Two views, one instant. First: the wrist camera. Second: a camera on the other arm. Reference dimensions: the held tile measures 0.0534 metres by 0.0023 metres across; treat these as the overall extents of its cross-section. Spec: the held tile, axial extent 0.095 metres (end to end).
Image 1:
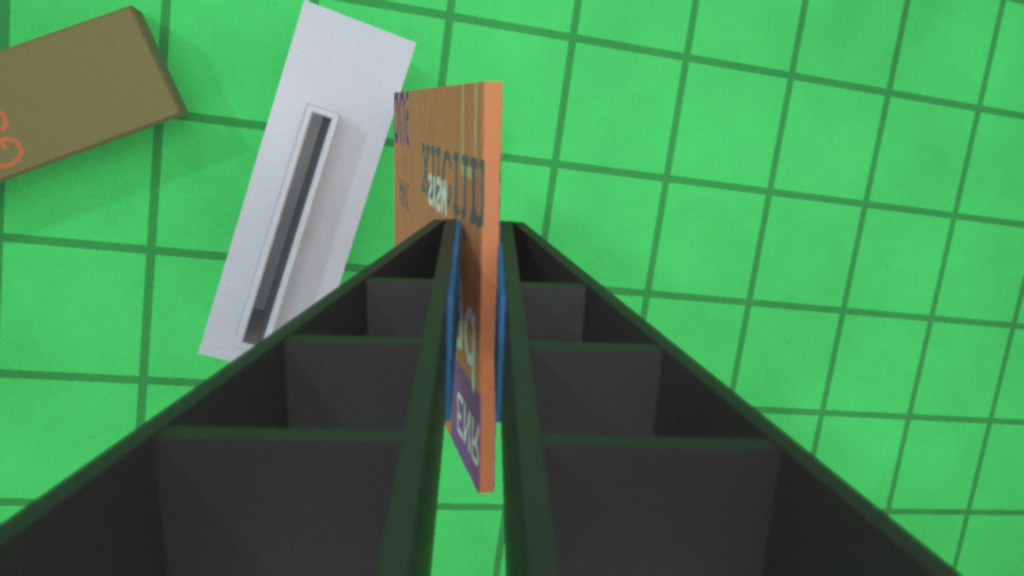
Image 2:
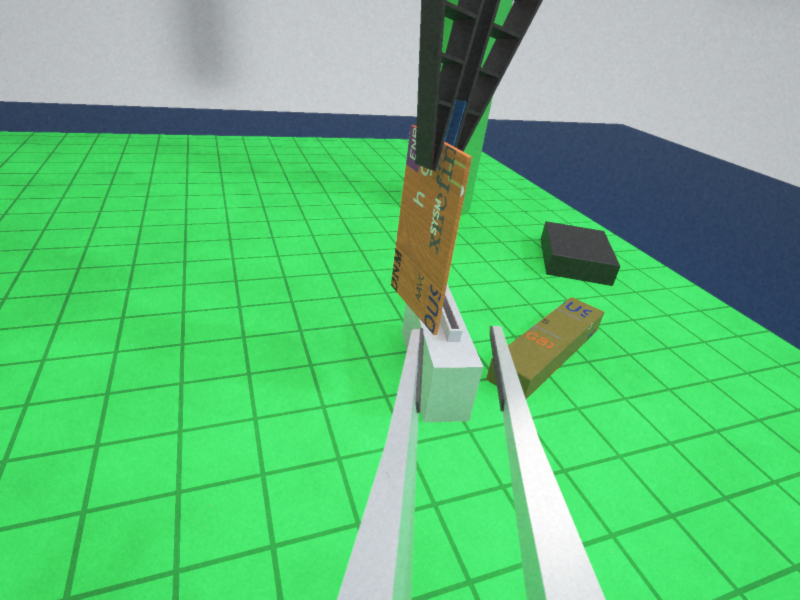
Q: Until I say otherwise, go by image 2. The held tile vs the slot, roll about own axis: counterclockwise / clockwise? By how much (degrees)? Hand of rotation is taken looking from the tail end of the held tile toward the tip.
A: Counterclockwise, 18°
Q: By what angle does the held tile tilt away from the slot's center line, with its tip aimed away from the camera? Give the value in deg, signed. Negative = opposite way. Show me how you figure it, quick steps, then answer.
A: Tip at x=412, y=308
50 mm back along its center line: x=424, y=227
If it were straight, that would be at x=423, y=227
The difference has a component of 0.2 px farther from the camera
At about 0.77 px/mm, that's 0.2 / 0.77 = 0.3 mm
Its tail end leans asin(0.3 / 50) = 0° that way
Answer: 0
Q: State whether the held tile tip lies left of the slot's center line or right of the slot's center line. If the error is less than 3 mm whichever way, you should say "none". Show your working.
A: Tip at x=412, y=308, slot at x=444, y=301
Gap along the axis ≈ 3.3 mm
Pushed straight in, it lands at x=411, y=313
Its miss has a component of 30.9 px left
Scale that way ≈ 1.7 px/mm
Offset = 30.9 / 1.7 = 18.2 mm
Answer: Left
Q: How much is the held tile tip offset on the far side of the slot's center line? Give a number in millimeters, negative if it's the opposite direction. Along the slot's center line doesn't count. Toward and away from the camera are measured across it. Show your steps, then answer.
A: Tip at x=412, y=308, slot at x=444, y=301
Gap along the axis ≈ 3.3 mm
Pushed straight in, it lands at x=411, y=313
Its miss has a component of 16.8 px closer to the camera
Scale that way ≈ 0.91 px/mm
Offset = 16.8 / 0.91 = 18.5 mm
Answer: -18.5
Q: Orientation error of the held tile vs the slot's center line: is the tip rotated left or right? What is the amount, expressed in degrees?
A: Left, 1°
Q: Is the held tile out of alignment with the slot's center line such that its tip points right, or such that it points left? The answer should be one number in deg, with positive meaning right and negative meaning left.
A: -1
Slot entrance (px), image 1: x=286, y=232
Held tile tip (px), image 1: x=399, y=210
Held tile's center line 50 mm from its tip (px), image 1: x=433, y=243
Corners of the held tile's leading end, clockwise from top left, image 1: x=393, y=92, x=403, y=93, x=404, y=322, x=395, y=322
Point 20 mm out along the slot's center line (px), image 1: x=287, y=245
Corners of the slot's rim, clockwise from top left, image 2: x=432, y=278, x=438, y=278, x=459, y=328, x=451, y=328
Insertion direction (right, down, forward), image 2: [-0.11, 0.84, 0.53]
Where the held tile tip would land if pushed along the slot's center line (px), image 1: x=397, y=209
